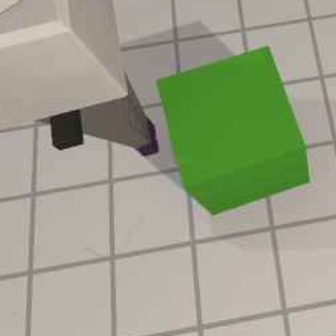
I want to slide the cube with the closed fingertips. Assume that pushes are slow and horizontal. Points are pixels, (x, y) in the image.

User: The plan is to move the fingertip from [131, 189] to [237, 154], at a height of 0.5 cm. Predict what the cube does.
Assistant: It slides along with almost no turn.
